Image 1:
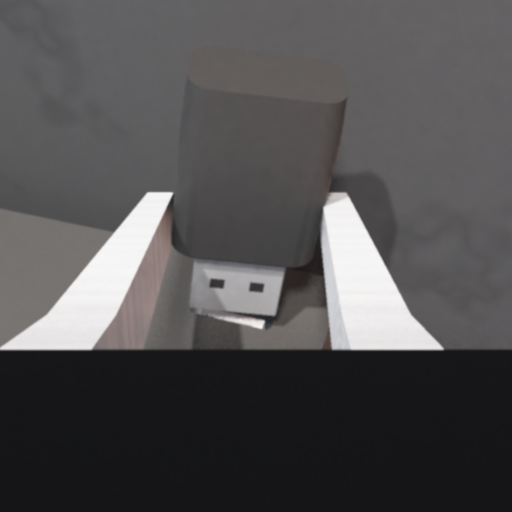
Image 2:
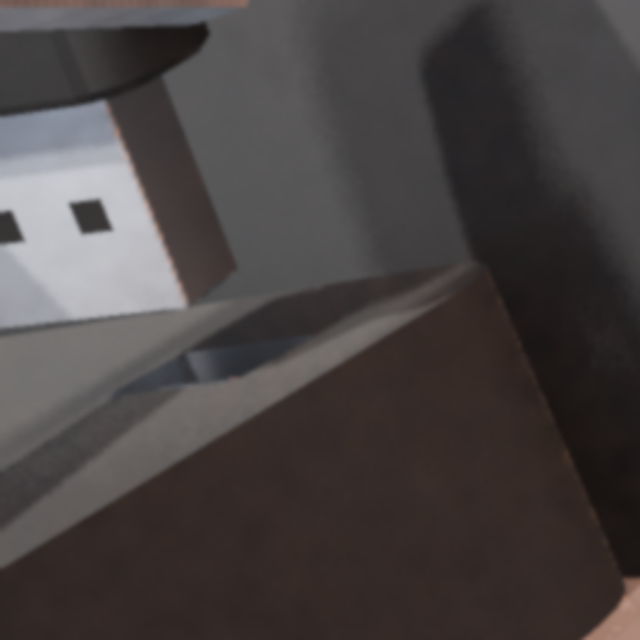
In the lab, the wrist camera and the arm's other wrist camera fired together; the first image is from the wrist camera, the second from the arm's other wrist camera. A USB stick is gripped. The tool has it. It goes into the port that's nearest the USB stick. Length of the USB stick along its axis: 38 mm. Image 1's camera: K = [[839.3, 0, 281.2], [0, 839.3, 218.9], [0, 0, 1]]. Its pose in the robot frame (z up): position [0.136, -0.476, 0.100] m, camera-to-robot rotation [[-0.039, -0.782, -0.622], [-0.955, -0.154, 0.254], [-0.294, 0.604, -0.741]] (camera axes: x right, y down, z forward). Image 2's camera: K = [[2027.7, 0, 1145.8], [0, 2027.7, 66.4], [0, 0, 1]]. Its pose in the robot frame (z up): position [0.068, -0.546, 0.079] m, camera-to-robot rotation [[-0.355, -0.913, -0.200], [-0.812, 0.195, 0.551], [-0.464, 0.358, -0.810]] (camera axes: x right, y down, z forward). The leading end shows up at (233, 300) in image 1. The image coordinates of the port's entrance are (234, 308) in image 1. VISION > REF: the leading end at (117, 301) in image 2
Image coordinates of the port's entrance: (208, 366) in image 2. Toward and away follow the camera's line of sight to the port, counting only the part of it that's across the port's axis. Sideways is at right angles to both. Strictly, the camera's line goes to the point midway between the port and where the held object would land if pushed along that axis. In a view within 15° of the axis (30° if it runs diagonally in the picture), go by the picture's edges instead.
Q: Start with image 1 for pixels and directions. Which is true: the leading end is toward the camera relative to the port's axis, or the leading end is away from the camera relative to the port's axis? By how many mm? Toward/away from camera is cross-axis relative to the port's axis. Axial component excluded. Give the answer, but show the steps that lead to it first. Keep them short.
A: Image 1: leading end at (233, 300), port at (234, 308)
Image 2: leading end at (117, 301), port at (208, 366)
Let g be the gap along the axis, d the offset away from image 1's camera, and s the offset to the right in image 1
s ≈ -0.1 mm
In image 1 it looks 1.2 mm out along the axis: 0.7 g + 0.71 d = 1.2
In image 2 it looks 5.0 mm out along the axis: 0.98 g + 0.15 d - 0.12 s = 5.0
Solving: g = 5.7 mm, d = -3.9 mm
Answer: toward, 3.9 mm
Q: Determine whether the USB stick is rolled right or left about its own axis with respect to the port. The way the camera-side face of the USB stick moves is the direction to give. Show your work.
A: Across its leading end, its midline runs from (190, 296) to (275, 304)
Matched to the port, that would run from (193, 286) to (273, 314)
So it's rolled about 17° right
Answer: right
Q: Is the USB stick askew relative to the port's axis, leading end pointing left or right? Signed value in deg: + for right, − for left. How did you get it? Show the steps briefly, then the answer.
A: Leading end at (233, 300)
30 mm back along its center line: (259, 131)
If it were straight, that would be at (224, 117)
The difference has a component of 34.7 px right
At about 8.63 px/mm, that's 34.7 / 8.63 = 4.0 mm
Its tail end leans asin(4.0 / 30) = 8° that way, so its leading end points left
Answer: -8
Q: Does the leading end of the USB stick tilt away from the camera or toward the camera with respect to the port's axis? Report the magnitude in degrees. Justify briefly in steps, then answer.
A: If it were straight, the USB stick would be seen about 45° from end-on
It's seen about 41° from end-on
Its tail end leans 45 - 41 = 4° toward the camera, so its leading end points away from the camera
Answer: away, 4 deg
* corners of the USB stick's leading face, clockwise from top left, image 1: (191, 284), (276, 292), (275, 317), (188, 308)
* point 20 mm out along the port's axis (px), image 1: (228, 201)
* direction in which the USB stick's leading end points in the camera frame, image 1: [-0.14, 0.72, 0.68]
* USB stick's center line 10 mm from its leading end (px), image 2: (44, 126)
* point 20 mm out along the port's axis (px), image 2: (45, 26)
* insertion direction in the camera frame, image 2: [0.32, 0.92, 0.22]
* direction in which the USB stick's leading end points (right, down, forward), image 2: [0.20, 0.92, 0.33]
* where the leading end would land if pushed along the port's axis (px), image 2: (164, 397)
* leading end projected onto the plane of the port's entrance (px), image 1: (234, 328)
